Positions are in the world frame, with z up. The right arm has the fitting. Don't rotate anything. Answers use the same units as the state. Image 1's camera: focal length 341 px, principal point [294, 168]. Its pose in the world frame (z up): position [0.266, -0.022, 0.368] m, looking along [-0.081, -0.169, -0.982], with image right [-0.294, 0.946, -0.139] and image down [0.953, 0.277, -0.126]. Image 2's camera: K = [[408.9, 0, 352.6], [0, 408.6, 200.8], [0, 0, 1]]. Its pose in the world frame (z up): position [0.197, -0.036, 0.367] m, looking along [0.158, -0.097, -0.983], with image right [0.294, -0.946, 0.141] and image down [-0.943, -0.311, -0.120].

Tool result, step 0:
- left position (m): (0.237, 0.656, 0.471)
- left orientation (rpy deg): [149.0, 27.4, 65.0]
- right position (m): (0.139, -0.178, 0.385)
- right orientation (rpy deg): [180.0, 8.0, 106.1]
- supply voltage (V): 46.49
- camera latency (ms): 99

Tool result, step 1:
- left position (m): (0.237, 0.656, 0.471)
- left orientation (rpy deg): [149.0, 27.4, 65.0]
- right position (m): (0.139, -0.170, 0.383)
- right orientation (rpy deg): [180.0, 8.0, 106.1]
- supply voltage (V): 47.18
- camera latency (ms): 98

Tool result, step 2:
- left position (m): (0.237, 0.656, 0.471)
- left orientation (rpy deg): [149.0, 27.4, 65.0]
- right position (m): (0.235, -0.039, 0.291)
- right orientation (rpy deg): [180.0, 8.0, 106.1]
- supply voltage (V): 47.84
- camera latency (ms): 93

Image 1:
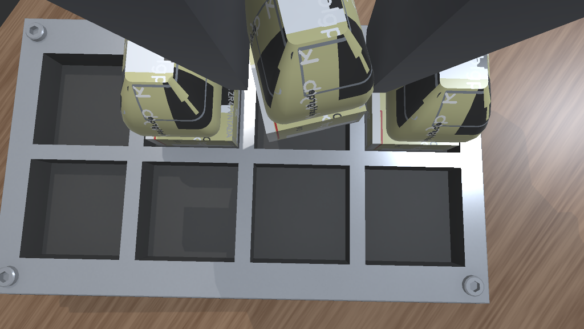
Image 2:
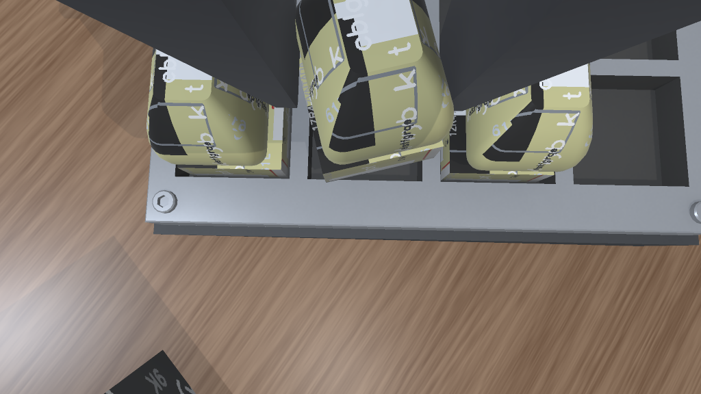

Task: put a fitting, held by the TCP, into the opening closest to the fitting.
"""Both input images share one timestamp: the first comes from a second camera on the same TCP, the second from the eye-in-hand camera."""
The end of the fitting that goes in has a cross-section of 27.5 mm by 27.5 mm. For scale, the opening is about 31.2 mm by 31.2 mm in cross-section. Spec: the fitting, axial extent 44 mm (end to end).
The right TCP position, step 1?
(0.139, -0.170, 0.383)
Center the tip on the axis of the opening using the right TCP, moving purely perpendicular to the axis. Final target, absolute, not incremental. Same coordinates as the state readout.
(0.236, -0.039, 0.291)
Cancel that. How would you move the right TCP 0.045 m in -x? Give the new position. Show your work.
Now at (0.235, -0.039, 0.291)
Move by (-0.045, 0.000, 0.000)
x: 0.235 - 0.045 = 0.190
y: -0.039 + 0.000 = -0.039
z: 0.291 + 0.000 = 0.291
Answer: (0.190, -0.039, 0.291)
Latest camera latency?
93 ms
